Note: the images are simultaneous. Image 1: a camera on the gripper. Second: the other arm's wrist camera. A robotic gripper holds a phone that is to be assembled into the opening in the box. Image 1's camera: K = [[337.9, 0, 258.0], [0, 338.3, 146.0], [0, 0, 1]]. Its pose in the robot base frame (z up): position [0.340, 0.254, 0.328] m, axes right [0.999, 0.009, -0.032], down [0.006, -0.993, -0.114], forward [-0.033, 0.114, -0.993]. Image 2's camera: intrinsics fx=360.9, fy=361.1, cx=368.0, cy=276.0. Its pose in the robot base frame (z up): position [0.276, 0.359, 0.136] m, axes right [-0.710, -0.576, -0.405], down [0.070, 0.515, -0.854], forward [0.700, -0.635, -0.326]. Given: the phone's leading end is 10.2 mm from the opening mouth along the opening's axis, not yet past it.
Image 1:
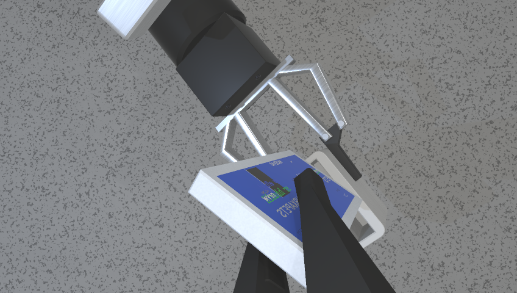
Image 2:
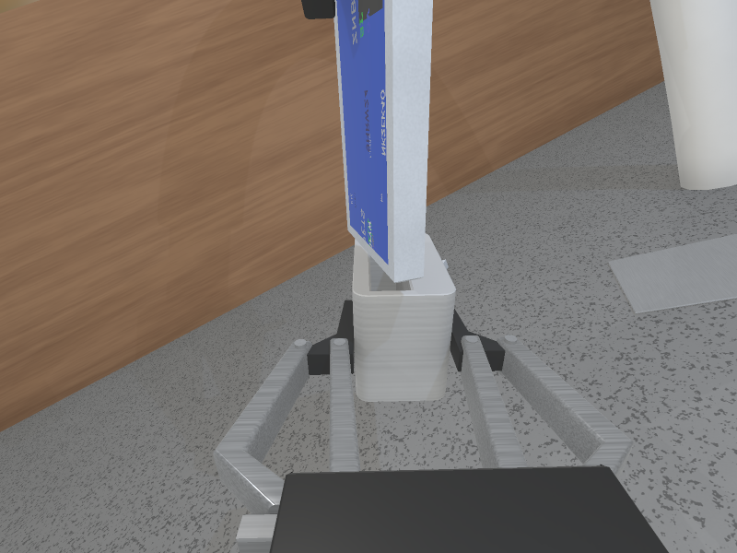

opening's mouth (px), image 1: x=335, y=201
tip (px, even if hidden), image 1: x=320, y=180
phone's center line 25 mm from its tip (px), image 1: x=312, y=186
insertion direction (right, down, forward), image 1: [0.39, -0.07, 0.92]
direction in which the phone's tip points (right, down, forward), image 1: [0.38, -0.05, 0.93]
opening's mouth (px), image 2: x=386, y=258
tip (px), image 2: x=379, y=251
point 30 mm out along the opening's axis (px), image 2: x=387, y=193
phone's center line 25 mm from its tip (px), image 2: x=378, y=190
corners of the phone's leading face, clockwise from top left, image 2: x=350, y=232, x=368, y=229, x=420, y=278, x=395, y=283
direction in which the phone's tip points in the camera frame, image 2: [0.04, 0.90, 0.44]
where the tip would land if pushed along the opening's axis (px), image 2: x=379, y=274
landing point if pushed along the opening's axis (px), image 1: x=324, y=177
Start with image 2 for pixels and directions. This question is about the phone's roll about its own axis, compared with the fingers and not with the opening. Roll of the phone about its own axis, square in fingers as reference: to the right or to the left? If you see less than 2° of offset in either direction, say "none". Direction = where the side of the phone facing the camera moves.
right
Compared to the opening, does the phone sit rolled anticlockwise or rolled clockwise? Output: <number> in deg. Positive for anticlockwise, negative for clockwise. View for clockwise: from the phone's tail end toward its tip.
+17.4
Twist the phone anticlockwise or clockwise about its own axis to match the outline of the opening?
clockwise
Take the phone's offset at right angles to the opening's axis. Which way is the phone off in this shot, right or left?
It's off to the left.
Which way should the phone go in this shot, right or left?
It should go right.
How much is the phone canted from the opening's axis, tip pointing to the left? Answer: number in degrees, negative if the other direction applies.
-1.3
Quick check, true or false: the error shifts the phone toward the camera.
True
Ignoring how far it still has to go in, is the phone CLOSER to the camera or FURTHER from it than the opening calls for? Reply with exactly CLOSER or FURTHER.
CLOSER
